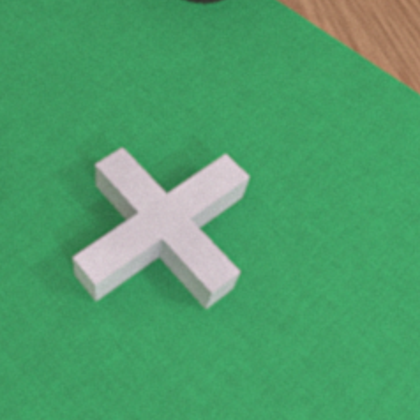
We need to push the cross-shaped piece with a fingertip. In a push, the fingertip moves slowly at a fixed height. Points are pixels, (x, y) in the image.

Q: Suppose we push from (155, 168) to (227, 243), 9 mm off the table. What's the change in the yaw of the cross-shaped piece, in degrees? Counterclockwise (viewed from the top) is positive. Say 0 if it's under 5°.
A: -42
